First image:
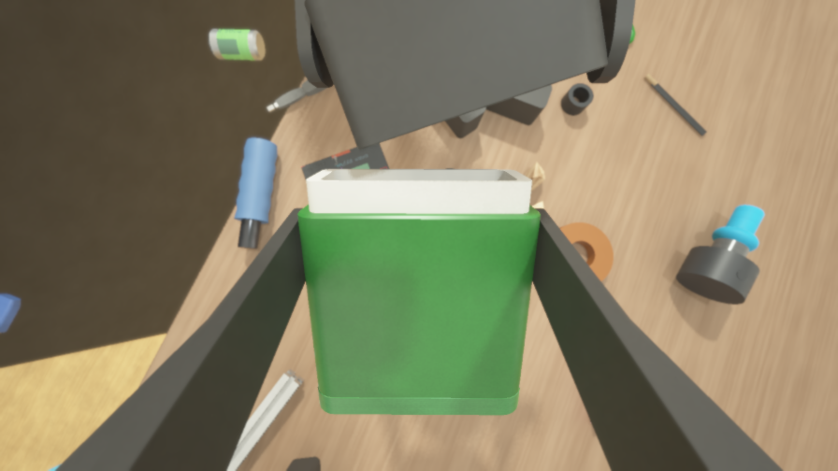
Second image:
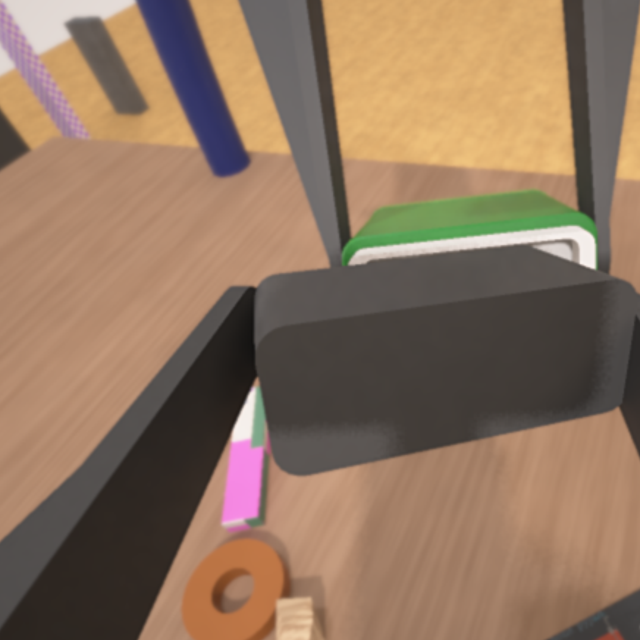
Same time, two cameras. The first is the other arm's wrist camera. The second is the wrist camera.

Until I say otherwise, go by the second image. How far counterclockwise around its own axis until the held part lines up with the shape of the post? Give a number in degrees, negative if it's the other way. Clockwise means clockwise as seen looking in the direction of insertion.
+3
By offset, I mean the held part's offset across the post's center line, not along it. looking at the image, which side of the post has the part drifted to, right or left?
left
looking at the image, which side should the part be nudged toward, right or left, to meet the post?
right
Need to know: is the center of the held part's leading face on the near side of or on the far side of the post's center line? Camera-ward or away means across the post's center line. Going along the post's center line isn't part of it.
far side
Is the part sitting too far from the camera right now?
Yes
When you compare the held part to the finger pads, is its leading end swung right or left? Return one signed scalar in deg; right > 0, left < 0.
-18
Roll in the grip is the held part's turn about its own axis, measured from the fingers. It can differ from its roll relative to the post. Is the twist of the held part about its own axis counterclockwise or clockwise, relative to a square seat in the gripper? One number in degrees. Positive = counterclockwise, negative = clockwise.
+4
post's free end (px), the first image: (419, 174)
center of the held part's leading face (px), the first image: (472, 110)
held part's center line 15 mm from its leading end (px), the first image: (456, 49)
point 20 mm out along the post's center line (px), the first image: (419, 96)
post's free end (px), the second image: (472, 287)
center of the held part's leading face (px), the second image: (410, 314)
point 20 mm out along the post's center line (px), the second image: (477, 312)
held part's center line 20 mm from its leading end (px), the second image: (439, 346)
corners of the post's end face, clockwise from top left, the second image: (345, 256), (594, 229), (595, 316), (359, 339)
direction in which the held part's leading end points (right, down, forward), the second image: [-0.29, -0.33, 0.90]
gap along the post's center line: 16.7 mm
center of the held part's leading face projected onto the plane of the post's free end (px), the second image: (413, 293)
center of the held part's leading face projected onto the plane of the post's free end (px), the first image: (469, 174)
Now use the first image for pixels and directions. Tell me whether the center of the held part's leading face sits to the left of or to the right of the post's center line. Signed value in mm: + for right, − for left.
+14.0
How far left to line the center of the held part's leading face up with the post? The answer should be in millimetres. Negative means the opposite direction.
+14.0
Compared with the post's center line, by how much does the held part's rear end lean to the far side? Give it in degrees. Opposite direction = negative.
0
